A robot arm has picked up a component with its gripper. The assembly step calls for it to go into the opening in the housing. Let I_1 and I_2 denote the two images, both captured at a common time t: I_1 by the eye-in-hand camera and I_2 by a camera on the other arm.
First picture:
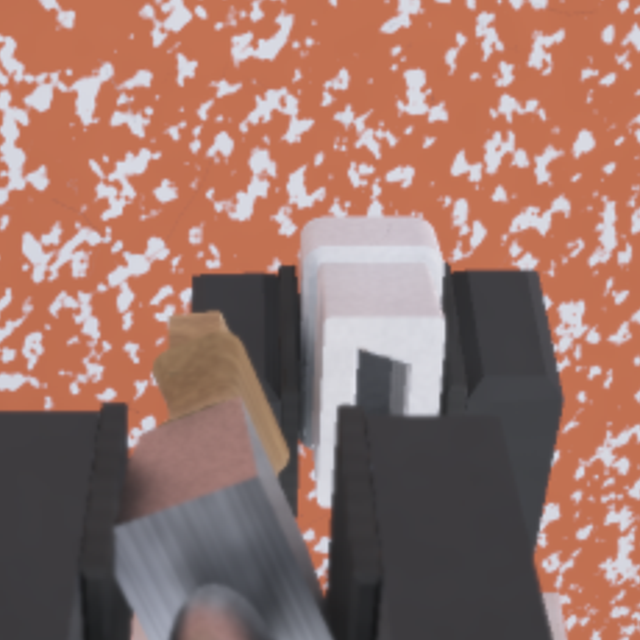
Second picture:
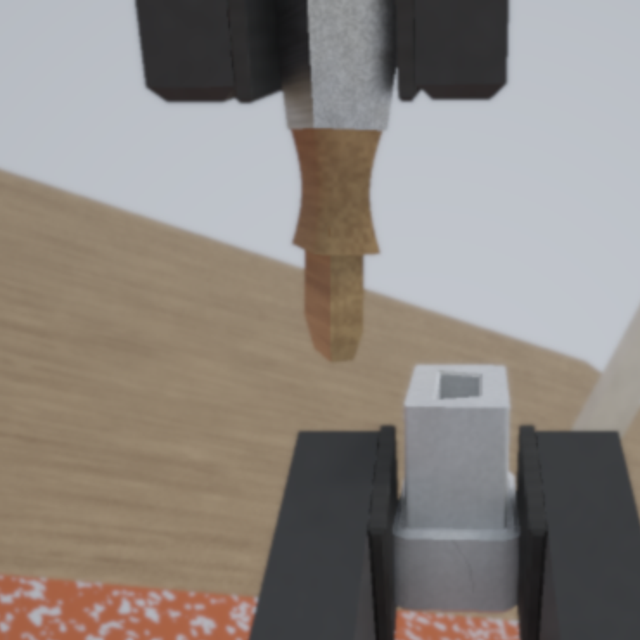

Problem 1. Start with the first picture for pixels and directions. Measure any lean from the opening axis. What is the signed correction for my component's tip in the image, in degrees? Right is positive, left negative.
2.1°

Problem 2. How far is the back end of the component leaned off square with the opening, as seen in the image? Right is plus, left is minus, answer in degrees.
2.1°

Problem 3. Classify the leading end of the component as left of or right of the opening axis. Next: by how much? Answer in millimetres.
15.0 mm left

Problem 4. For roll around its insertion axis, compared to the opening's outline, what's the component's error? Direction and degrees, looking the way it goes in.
Counterclockwise 22.4°

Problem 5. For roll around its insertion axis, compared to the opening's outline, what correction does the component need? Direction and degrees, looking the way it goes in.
Clockwise 22.4°

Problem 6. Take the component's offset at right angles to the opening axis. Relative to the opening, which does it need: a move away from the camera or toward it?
away
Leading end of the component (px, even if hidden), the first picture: x=218, y=351
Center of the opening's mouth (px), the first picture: x=379, y=415
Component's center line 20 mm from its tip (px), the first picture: x=223, y=450
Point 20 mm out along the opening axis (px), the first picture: x=397, y=521
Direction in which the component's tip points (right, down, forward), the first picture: [0.04, -0.46, 0.89]
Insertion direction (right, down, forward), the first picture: [0.08, -0.47, 0.88]
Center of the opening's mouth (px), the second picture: x=458, y=384
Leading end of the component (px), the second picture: x=334, y=354
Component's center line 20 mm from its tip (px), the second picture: x=334, y=189
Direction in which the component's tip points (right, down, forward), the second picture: [-0.03, 0.95, 0.31]
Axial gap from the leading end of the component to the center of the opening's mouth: 1.8 mm
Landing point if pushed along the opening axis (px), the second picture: x=334, y=369
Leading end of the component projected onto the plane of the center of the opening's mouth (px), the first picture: x=218, y=343
